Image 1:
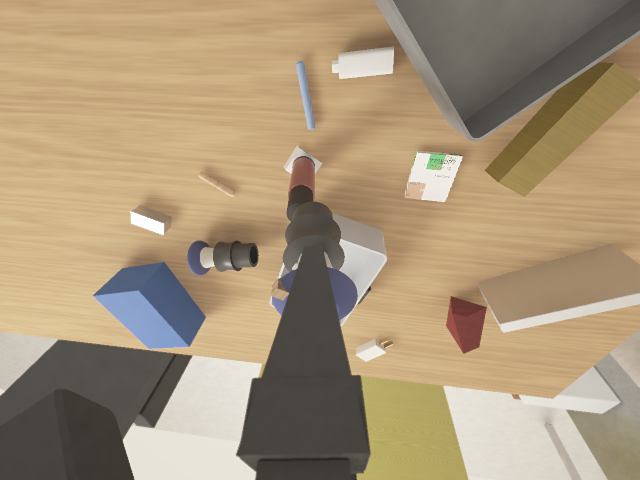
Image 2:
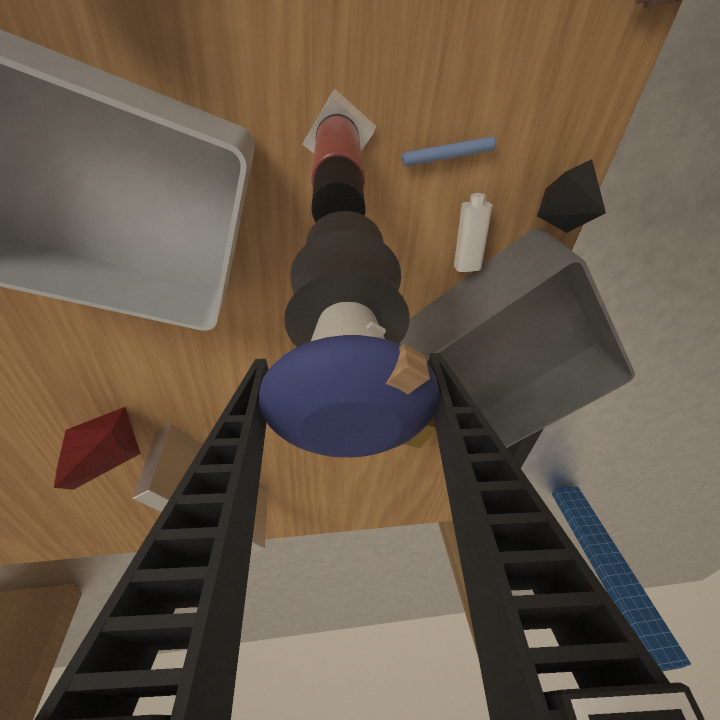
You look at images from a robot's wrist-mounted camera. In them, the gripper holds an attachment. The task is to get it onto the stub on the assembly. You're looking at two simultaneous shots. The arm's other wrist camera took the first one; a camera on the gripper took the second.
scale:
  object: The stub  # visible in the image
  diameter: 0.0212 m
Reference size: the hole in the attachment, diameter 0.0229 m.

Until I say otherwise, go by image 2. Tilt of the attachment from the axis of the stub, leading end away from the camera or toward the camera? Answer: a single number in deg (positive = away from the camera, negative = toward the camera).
-2
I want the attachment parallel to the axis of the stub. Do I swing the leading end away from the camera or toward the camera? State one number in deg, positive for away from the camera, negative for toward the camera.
2
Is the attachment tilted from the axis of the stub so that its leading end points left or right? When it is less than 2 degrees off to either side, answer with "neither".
neither
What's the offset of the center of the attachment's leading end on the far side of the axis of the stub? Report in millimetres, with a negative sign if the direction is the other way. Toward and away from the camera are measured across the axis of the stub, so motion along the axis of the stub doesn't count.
10.6
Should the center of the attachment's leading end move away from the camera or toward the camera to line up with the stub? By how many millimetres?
Toward, 10.6 mm
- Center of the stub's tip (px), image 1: [299, 214]
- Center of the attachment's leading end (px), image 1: [312, 218]
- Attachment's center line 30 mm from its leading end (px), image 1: [313, 244]
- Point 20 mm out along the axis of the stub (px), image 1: [298, 229]
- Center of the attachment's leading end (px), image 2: [345, 247]
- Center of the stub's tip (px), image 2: [338, 210]
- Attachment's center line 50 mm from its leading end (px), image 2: [347, 337]
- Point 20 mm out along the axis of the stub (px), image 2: [338, 235]
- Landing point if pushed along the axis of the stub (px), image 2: [344, 235]
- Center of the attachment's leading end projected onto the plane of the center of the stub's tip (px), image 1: [312, 211]
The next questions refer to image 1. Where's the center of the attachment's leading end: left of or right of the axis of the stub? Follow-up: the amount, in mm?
Right, 10.3 mm
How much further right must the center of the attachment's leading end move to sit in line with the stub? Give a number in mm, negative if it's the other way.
-10.3
